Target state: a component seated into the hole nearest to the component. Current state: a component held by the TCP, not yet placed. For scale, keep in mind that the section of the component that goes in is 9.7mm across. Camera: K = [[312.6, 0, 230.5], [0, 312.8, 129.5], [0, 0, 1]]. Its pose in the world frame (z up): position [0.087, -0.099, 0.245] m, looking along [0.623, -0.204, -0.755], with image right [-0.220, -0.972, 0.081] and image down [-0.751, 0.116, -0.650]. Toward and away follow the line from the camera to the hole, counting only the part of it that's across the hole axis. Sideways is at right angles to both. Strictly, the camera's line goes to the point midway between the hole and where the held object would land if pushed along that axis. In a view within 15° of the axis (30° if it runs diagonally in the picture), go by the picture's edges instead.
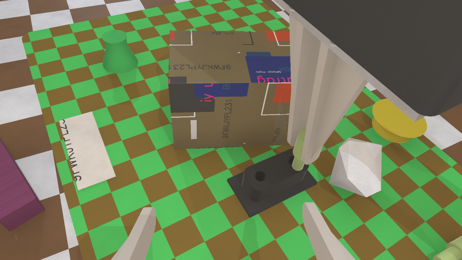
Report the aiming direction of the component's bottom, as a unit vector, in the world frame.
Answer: [-0.01, -0.04, -1.00]

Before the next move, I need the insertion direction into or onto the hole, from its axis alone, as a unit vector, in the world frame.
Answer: [0.00, 0.00, -1.00]

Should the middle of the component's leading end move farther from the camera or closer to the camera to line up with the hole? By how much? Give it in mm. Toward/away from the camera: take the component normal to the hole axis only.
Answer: farther, 4.2 mm

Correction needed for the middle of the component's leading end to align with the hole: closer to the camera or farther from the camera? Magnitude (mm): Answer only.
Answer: farther, 4.2 mm
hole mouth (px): [293, 160]
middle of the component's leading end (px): [297, 166]
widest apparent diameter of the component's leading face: 11 px
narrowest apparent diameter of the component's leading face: 9 px
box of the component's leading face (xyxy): [292, 162, 302, 170]
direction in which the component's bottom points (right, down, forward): [-0.04, 0.65, 0.76]
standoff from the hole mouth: 0.3 mm
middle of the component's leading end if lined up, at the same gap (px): [293, 160]
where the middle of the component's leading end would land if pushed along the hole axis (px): [297, 166]
